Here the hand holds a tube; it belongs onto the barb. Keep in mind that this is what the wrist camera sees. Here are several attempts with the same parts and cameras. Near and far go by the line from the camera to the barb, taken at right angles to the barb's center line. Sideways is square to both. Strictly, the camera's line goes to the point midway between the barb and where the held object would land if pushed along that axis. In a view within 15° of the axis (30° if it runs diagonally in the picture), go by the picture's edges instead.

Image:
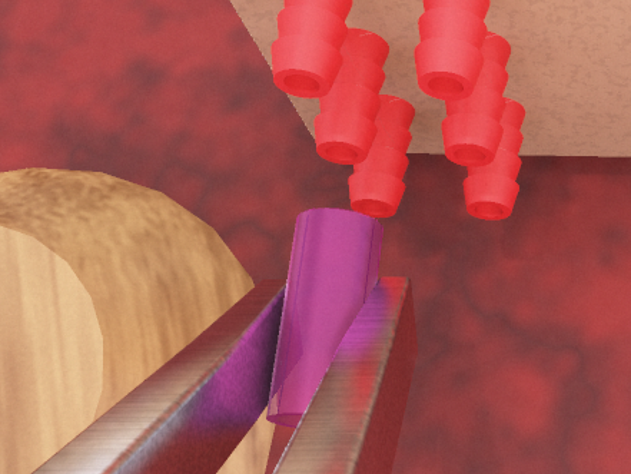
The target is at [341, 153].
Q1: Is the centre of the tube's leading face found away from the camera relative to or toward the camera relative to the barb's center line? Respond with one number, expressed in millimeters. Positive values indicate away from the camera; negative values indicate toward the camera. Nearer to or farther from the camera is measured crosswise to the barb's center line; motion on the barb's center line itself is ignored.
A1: 3.7
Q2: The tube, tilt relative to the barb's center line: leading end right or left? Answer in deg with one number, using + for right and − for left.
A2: -1
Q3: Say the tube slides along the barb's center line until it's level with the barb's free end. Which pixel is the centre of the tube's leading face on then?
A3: [349, 166]
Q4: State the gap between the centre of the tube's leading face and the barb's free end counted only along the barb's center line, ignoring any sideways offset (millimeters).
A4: 8.5

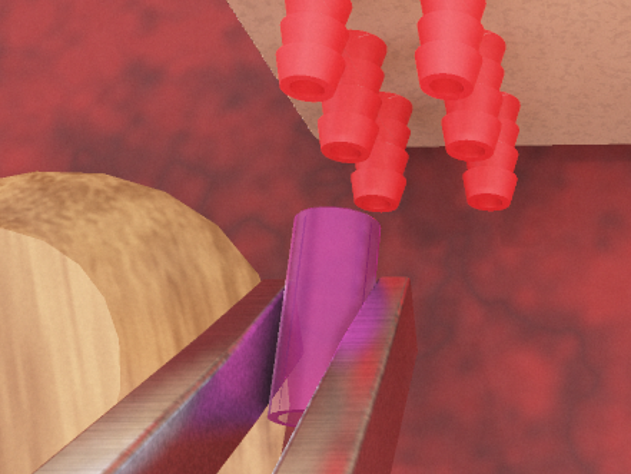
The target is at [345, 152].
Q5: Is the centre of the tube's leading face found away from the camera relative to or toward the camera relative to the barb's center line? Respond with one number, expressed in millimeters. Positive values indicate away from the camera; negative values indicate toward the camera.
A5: 0.0
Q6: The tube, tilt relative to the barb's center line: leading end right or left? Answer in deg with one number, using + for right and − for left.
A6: 0
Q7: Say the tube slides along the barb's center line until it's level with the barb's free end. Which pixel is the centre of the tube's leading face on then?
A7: [346, 152]
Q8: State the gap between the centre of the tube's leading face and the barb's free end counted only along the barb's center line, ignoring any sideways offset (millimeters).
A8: 10.6

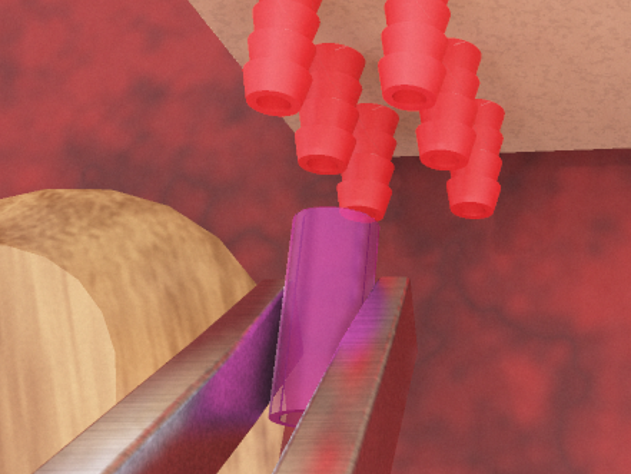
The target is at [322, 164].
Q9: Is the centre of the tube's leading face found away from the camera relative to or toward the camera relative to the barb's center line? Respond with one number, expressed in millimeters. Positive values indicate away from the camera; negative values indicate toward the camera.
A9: -3.0
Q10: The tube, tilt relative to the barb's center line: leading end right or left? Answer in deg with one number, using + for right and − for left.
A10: 0
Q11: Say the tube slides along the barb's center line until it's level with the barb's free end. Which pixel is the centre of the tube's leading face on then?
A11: [344, 158]
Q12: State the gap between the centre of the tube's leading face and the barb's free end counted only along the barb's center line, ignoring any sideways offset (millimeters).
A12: 9.7

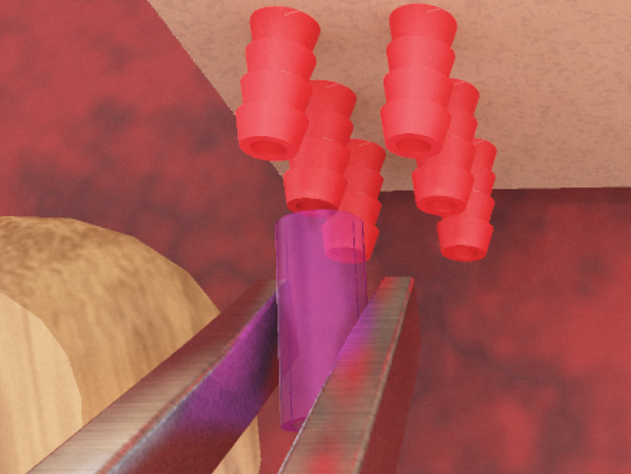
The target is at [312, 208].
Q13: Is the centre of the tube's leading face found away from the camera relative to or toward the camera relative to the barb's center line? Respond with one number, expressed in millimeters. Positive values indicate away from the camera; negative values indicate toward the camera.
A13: 0.7
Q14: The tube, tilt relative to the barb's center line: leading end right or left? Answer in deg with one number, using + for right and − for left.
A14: -8
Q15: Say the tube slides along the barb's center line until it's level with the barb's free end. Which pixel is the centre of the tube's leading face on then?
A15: [321, 211]
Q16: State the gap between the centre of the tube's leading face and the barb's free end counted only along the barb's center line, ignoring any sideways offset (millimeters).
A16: 1.9

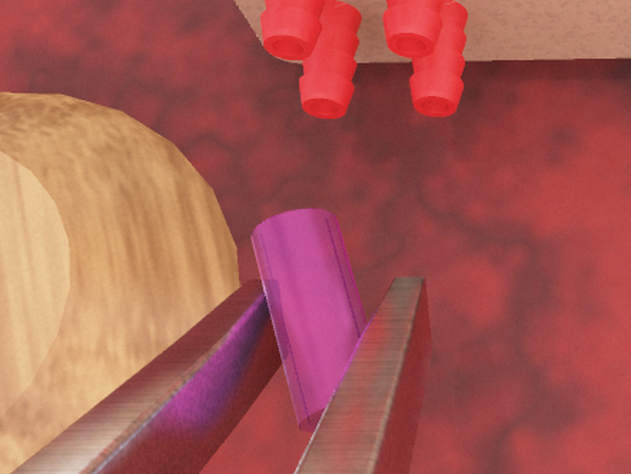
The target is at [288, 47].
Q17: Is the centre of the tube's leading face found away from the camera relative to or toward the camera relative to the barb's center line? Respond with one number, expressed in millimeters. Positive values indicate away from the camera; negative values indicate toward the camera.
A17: 2.4
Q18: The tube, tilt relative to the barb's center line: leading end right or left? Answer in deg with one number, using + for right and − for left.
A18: -19
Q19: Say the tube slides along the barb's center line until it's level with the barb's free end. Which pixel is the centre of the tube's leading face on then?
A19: [315, 61]
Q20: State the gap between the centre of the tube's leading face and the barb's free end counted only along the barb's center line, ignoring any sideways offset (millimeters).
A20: 26.1

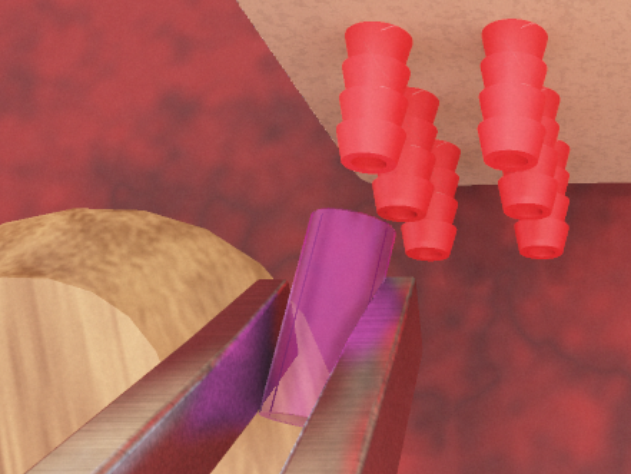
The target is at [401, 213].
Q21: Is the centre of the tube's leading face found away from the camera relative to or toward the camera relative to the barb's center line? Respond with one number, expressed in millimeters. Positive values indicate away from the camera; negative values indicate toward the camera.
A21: -0.7
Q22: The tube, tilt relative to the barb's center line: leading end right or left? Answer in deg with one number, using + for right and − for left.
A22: 8
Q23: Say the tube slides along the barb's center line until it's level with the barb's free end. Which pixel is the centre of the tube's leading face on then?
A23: [355, 208]
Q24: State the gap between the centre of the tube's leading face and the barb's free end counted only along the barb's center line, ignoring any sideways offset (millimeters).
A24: 2.1

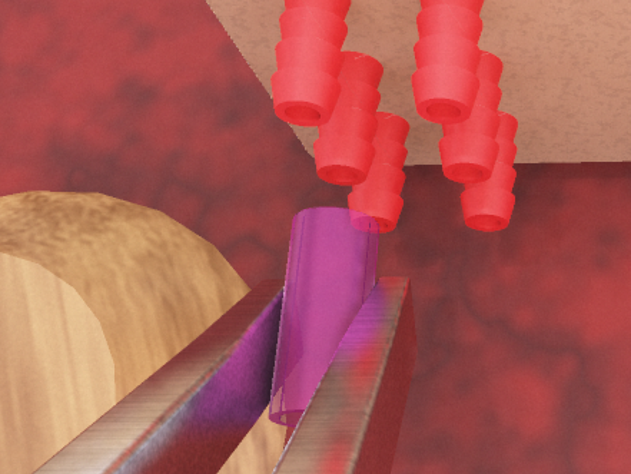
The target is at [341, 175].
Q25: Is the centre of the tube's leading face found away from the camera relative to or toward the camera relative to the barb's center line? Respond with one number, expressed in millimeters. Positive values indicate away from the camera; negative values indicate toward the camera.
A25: 0.0
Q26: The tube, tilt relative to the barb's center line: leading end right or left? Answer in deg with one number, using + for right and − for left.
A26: 0
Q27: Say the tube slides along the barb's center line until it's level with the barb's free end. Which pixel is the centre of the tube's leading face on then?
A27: [341, 175]
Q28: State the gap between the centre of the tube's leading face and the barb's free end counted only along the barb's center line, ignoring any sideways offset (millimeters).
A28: 7.1

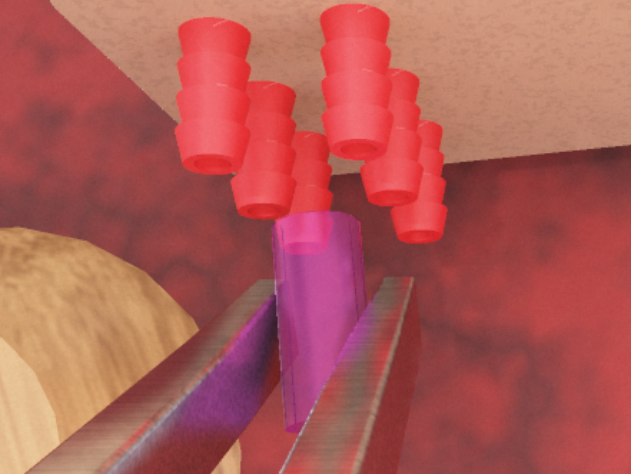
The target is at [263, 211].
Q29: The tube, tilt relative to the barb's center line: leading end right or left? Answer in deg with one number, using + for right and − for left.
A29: -3
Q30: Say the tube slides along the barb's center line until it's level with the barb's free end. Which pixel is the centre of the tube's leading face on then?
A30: [315, 206]
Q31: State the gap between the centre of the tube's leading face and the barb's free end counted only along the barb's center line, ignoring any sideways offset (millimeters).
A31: 2.5
